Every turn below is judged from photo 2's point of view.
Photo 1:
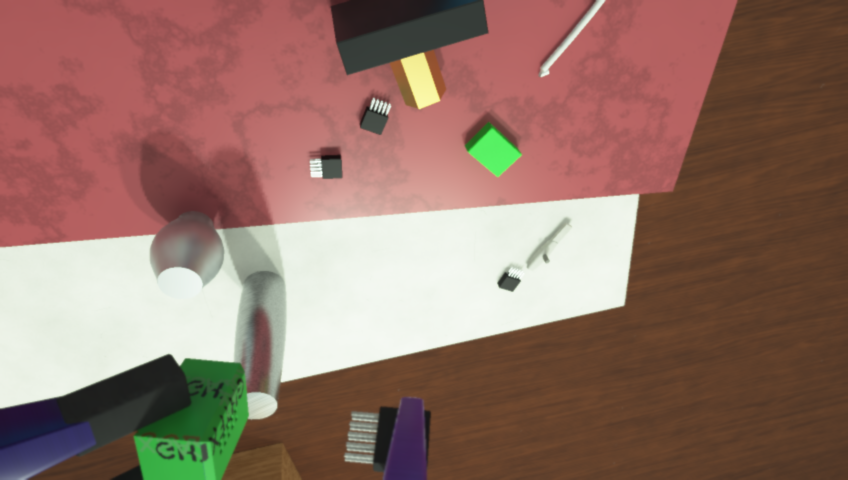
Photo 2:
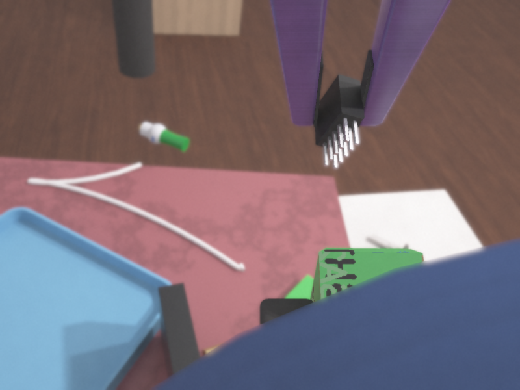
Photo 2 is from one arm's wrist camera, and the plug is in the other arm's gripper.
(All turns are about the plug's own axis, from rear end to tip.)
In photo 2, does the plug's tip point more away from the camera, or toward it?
Toward
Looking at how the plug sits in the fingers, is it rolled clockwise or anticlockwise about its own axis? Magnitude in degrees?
Clockwise, 22°
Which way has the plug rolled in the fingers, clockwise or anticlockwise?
Clockwise
